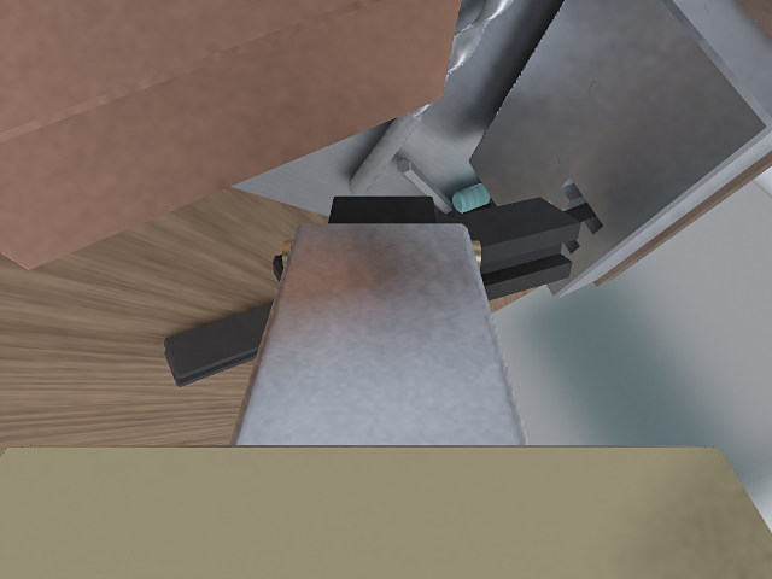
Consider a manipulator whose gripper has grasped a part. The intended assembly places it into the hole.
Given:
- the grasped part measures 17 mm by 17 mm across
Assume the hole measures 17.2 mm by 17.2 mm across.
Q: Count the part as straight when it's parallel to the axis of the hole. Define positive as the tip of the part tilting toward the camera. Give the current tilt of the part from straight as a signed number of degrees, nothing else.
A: 2
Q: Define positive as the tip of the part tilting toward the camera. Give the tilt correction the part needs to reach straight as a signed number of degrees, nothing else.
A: -2
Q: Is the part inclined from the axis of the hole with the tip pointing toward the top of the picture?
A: no
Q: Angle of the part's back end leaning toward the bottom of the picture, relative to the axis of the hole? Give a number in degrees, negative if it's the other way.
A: -6
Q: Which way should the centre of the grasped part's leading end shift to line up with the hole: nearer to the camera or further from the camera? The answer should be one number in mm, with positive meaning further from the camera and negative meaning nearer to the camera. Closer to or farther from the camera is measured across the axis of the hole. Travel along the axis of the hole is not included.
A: +6.1
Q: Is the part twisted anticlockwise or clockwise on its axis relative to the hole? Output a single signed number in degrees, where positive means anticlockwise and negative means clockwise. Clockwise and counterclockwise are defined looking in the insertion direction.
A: +33
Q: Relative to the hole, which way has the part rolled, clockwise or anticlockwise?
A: anticlockwise
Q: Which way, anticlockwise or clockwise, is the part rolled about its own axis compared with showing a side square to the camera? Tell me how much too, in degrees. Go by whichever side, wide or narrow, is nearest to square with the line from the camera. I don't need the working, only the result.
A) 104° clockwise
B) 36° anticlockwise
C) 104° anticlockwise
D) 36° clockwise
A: D
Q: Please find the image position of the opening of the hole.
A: [570, 217]
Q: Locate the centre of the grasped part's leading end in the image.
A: [557, 236]
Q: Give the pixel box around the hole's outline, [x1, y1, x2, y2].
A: [543, 178, 599, 253]
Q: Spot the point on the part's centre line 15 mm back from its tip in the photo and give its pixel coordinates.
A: [512, 247]
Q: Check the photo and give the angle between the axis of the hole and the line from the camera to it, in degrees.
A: 47°
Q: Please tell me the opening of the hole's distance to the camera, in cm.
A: 17.5 cm
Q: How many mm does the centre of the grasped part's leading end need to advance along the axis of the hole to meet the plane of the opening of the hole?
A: 12.6 mm
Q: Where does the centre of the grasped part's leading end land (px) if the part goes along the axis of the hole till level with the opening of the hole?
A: [589, 223]
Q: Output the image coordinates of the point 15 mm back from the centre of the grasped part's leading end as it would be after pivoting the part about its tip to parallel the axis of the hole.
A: [515, 252]
